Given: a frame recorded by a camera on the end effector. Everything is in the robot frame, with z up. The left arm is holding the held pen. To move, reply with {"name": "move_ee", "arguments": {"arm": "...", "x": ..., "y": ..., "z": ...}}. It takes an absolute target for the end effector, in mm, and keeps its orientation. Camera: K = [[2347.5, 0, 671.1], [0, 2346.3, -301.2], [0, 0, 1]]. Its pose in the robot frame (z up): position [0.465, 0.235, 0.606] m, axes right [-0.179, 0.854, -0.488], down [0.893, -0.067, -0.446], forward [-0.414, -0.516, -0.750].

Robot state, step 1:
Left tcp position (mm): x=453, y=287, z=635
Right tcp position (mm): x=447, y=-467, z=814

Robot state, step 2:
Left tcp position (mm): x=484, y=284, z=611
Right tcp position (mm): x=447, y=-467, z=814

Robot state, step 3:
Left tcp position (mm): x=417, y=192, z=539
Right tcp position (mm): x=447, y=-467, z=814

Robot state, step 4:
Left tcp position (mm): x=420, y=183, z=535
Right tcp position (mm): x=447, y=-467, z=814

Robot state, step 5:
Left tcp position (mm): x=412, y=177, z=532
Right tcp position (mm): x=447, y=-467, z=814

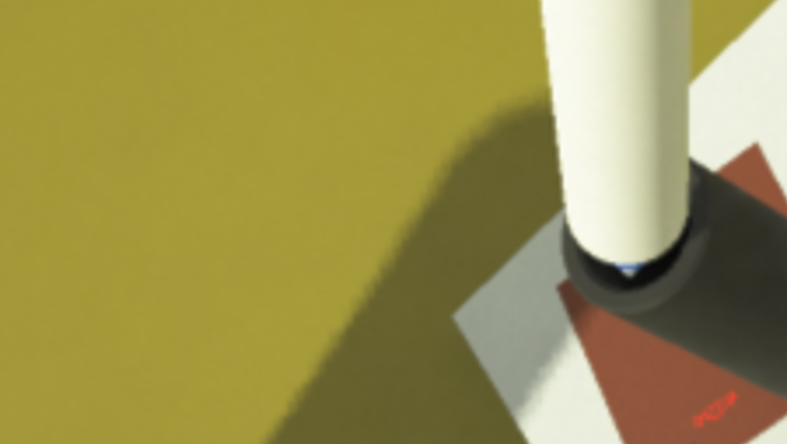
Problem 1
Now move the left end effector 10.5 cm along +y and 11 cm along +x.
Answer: {"name": "move_ee", "arguments": {"arm": "left", "x": 522, "y": 282, "z": 532}}
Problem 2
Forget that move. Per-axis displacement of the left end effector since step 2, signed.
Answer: x=-72, y=-107, z=-79
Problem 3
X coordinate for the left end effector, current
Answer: 412
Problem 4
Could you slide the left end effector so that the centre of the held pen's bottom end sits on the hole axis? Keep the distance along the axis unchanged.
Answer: {"name": "move_ee", "arguments": {"arm": "left", "x": 408, "y": 176, "z": 532}}
